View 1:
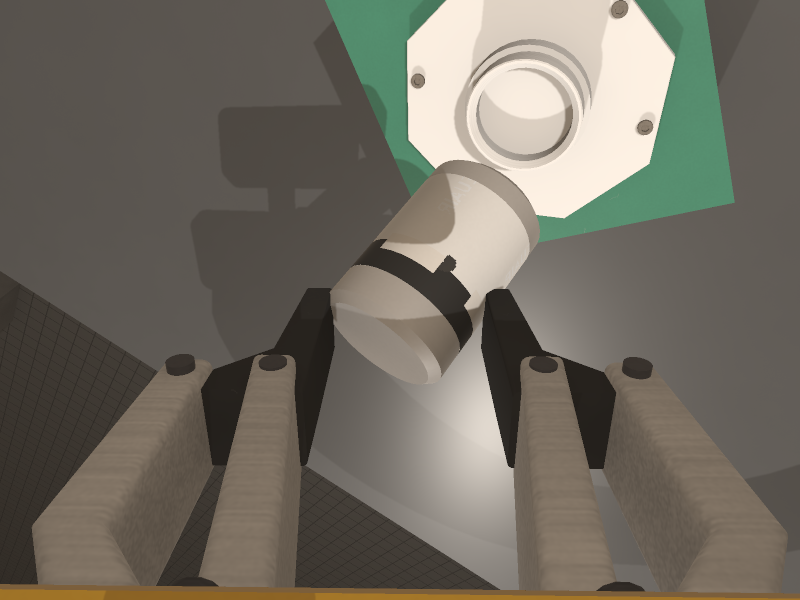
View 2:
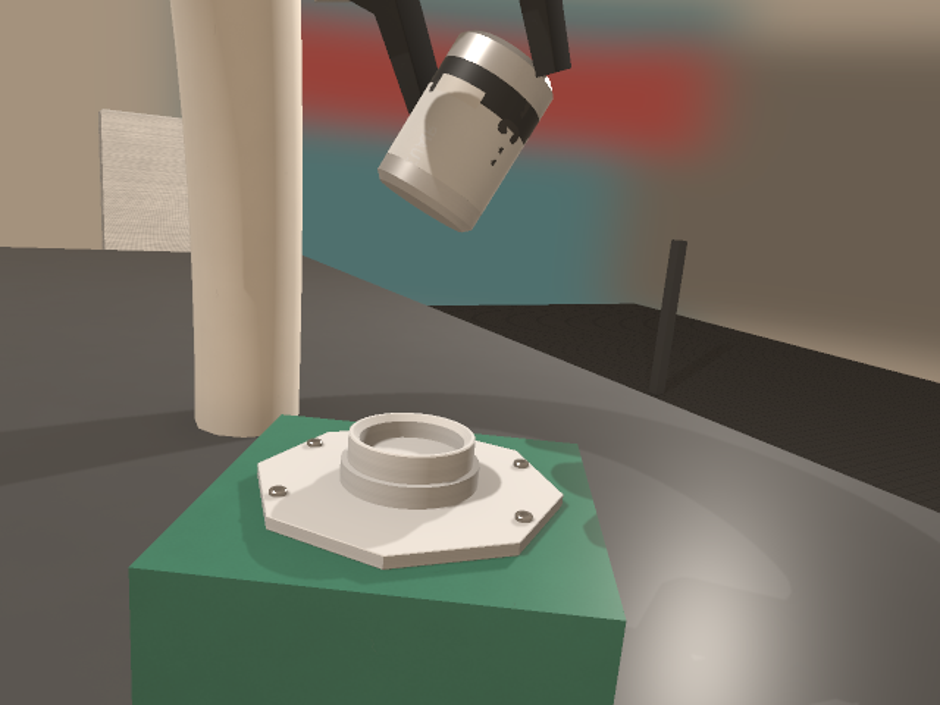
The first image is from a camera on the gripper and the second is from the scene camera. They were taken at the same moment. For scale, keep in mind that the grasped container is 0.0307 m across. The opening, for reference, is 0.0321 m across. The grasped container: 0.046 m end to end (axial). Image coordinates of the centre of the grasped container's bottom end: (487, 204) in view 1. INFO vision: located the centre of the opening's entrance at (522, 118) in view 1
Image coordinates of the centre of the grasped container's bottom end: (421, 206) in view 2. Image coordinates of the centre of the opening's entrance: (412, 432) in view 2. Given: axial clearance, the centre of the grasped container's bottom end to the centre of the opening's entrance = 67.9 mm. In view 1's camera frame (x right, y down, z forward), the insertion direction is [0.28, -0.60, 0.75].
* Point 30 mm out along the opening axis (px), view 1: (509, 157)
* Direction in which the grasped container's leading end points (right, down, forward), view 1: [0.58, -0.72, 0.38]
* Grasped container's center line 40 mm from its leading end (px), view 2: (497, 81)
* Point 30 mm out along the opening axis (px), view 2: (419, 336)
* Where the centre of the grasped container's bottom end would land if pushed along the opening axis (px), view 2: (405, 436)
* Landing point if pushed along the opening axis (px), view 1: (523, 105)
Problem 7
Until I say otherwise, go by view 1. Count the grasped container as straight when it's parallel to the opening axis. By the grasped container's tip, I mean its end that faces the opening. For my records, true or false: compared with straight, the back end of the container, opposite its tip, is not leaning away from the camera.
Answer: False
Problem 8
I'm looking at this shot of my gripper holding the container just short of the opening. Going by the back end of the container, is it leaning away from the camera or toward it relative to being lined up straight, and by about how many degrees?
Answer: Away from the camera, 24.1°
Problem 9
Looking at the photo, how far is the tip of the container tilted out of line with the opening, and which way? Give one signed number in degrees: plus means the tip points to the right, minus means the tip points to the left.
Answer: 15.5°
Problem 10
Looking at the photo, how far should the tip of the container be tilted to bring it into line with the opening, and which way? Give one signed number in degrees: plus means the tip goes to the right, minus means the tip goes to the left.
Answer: -15.5°
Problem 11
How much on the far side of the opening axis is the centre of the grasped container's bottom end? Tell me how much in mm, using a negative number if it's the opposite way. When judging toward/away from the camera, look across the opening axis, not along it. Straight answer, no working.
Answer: -4.5
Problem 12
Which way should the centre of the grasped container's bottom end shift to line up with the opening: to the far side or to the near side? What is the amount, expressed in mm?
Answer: Far side, 4.5 mm
